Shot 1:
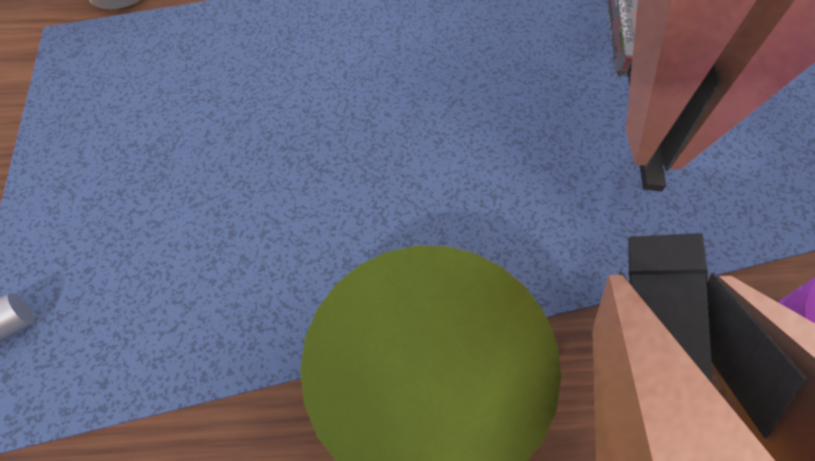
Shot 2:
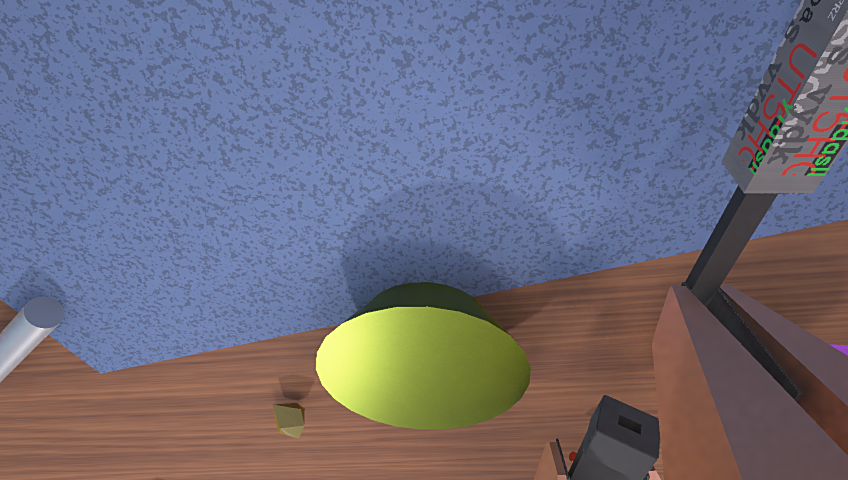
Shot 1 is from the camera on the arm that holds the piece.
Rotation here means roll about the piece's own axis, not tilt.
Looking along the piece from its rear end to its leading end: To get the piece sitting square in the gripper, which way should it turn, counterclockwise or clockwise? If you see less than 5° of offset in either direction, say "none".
clockwise
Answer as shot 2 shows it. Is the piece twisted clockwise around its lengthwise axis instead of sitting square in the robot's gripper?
yes
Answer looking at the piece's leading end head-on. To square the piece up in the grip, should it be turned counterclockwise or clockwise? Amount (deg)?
counterclockwise, 24°
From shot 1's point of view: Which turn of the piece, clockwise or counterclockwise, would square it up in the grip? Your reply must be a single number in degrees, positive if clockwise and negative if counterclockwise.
24
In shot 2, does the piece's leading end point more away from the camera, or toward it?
toward
